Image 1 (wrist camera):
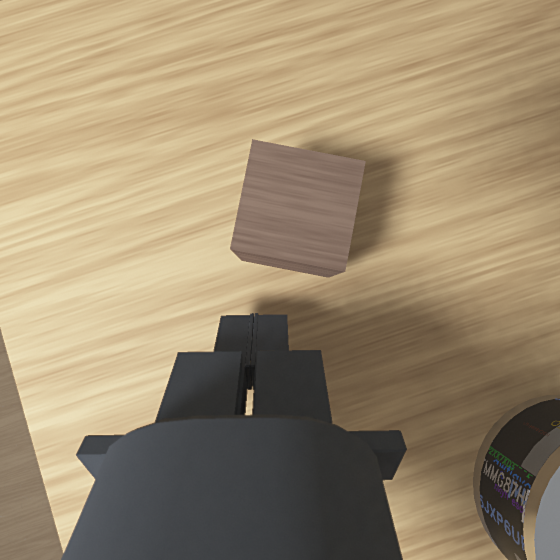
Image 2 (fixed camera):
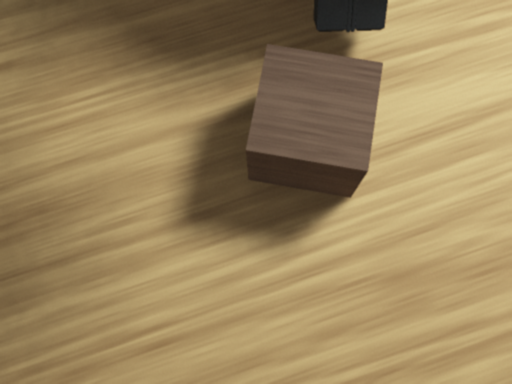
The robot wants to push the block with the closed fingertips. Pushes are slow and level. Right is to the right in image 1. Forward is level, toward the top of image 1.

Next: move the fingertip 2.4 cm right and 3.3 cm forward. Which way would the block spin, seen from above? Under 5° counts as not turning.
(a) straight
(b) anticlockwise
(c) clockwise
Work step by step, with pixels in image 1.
The push goes from (255, 324) to (310, 250).
In image 1, it goes mostly up.
The center of mass is at (295, 217).
The push's line passes right of the center of mass.
Pushing up, right of the center of mass, turns it counterclockwise.
Answer: b

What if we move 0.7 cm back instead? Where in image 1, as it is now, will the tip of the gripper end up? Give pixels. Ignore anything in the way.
(255, 339)

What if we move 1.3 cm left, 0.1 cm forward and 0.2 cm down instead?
(226, 321)

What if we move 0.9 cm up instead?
(253, 326)
